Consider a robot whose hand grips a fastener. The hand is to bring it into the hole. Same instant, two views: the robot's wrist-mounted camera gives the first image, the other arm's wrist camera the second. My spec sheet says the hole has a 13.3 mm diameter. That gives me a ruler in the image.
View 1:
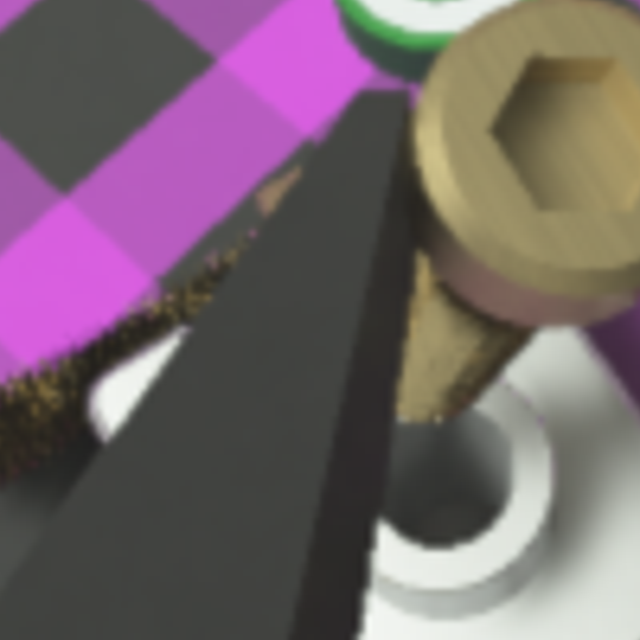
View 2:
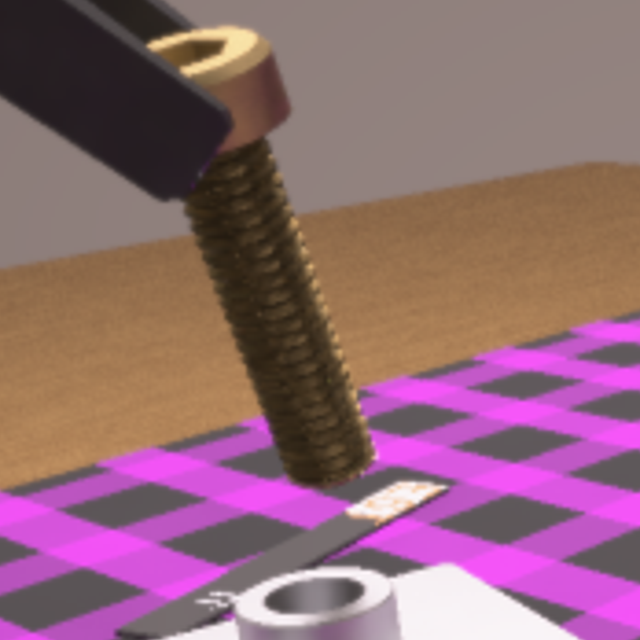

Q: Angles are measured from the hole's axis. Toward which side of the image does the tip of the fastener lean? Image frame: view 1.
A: Left
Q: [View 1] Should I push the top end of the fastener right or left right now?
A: Left
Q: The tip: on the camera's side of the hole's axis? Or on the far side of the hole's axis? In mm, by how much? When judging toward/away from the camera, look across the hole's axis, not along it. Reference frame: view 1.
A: Far side, 4.7 mm
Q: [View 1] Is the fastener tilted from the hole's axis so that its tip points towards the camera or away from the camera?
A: Away
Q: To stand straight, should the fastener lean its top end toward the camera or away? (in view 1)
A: away
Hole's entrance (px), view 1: [442, 474]
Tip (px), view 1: [427, 352]
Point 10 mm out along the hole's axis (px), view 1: [434, 438]
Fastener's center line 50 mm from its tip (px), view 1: [566, 150]
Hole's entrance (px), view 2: [314, 595]
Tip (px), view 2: [332, 466]
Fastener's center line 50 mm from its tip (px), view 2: [192, 82]
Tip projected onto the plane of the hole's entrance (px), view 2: [351, 592]
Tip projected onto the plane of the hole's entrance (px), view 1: [441, 421]
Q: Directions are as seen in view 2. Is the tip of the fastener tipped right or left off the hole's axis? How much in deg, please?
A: Right, 10°
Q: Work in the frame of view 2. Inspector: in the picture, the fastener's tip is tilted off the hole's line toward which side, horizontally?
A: Right
